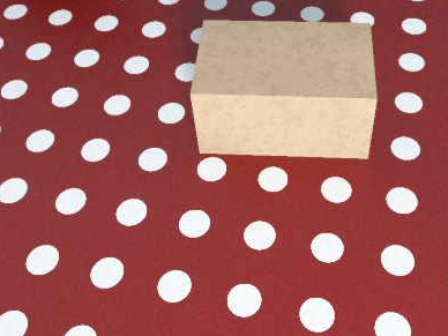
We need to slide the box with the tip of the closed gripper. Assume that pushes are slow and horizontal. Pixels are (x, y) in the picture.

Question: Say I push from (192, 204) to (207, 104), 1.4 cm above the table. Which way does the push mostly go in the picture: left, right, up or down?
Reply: up

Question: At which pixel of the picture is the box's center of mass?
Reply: (284, 88)

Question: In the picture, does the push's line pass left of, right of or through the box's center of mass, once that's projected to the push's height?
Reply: Left of it

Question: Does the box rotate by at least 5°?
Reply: Yes.
